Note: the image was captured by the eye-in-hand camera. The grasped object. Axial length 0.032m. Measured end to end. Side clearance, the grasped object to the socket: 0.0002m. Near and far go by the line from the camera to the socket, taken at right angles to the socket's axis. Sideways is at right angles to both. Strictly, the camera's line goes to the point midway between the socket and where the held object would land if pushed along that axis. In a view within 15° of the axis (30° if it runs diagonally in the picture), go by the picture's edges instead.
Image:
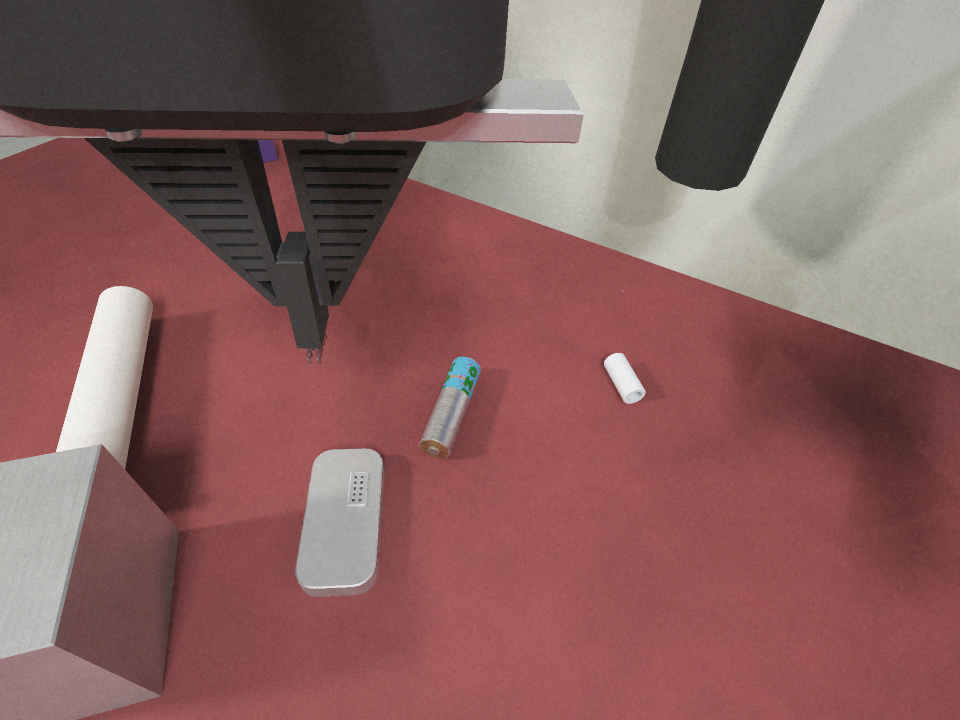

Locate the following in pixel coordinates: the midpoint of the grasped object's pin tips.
[317, 349]
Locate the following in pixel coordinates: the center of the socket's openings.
[357, 488]
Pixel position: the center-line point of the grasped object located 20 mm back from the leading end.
[304, 289]
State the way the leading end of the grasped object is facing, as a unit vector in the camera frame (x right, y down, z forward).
[-0.05, 0.73, 0.68]
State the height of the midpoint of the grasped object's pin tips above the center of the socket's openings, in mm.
84.1
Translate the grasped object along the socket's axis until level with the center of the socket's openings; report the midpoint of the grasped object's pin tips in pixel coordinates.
[357, 496]
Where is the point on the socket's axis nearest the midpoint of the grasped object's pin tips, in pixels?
[319, 339]
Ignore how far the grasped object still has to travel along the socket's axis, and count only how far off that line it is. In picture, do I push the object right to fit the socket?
Yes
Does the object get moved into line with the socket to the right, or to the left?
right
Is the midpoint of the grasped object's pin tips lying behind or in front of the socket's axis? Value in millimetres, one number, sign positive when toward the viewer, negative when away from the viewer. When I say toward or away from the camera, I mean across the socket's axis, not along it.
+3.7
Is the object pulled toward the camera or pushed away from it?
pulled
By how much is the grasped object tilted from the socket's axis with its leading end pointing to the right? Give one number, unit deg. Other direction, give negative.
-2
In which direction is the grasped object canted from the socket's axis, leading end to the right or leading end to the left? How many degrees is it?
2° left
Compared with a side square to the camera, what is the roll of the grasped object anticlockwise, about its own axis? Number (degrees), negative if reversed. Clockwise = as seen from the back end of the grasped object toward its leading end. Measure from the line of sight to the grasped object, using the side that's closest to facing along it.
-16
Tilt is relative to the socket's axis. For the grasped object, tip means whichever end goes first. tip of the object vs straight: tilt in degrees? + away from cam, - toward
-4°
